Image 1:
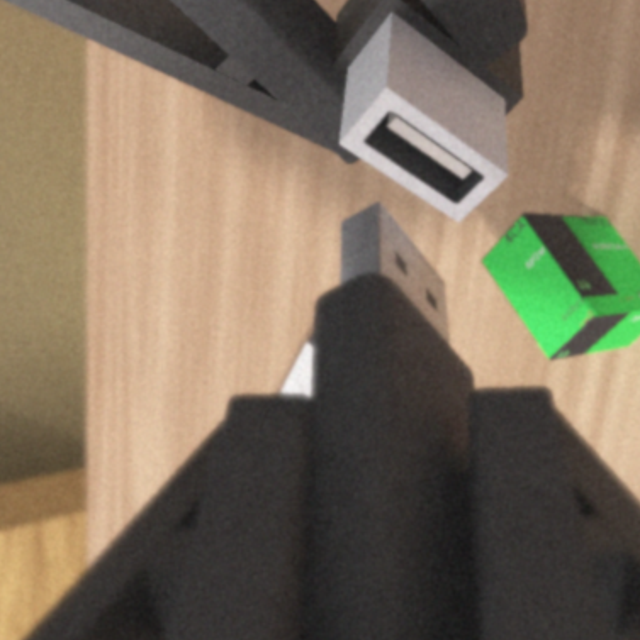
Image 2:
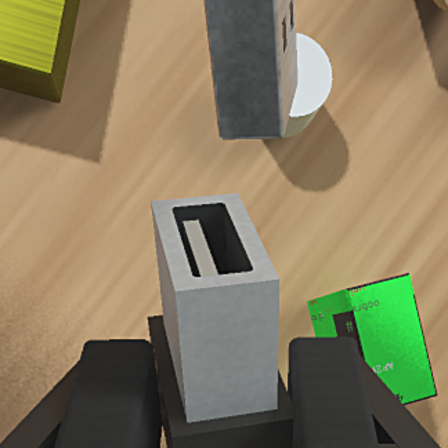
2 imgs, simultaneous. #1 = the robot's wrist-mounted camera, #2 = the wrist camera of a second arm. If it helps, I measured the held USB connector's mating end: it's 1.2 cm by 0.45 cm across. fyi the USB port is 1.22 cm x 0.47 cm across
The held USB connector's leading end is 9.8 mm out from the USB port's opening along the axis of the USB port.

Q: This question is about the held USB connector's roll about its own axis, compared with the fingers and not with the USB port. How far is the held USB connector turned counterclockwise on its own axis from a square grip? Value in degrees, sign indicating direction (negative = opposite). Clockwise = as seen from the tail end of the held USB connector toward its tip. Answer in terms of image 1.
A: 31
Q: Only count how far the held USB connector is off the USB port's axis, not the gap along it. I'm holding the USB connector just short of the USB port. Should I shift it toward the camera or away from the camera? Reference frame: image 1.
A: I should shift it toward the camera.
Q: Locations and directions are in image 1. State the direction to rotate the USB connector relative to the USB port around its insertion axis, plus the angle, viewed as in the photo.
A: counterclockwise, 20°
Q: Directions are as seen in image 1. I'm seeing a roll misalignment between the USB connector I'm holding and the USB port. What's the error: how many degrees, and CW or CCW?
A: 20° CW
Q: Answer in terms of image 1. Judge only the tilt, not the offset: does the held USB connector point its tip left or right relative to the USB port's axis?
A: left
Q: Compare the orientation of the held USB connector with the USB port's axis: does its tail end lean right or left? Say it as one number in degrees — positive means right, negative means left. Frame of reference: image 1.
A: 4
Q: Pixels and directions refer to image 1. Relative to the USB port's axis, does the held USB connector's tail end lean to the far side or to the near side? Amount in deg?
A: 2 degrees to the near side
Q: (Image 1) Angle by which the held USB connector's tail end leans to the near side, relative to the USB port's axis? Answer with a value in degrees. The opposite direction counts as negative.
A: 2
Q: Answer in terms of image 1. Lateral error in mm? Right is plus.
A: -3 mm
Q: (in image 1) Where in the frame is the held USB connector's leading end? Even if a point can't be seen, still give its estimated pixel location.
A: (394, 252)
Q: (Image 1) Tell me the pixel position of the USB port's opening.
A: (425, 159)
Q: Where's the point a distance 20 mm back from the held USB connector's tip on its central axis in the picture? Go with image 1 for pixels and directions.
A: (400, 409)
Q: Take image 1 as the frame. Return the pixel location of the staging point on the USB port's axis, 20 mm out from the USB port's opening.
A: (420, 303)
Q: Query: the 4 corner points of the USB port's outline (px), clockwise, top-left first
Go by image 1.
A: (389, 108), (486, 177), (456, 205), (361, 141)
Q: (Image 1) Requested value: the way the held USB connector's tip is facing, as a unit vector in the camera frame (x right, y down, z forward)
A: [-0.06, -0.81, 0.58]
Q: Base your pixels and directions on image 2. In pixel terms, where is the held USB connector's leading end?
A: (261, 110)
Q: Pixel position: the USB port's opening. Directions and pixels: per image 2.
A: (210, 237)
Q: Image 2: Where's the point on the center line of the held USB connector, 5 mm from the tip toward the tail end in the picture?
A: (256, 36)
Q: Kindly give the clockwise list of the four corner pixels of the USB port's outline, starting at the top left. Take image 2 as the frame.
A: (171, 207), (224, 202), (254, 271), (193, 278)
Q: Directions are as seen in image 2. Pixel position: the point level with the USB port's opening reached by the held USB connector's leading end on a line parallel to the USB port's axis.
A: (261, 232)
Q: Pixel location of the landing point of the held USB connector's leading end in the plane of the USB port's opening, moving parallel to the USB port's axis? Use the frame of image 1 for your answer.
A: (398, 186)
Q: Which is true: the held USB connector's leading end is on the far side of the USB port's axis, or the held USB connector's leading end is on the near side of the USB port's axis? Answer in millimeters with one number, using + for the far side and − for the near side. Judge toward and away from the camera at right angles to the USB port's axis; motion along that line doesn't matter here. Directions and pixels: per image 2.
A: 1
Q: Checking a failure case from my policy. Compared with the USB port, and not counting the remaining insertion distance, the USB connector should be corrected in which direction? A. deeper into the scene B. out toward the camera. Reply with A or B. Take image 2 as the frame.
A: B
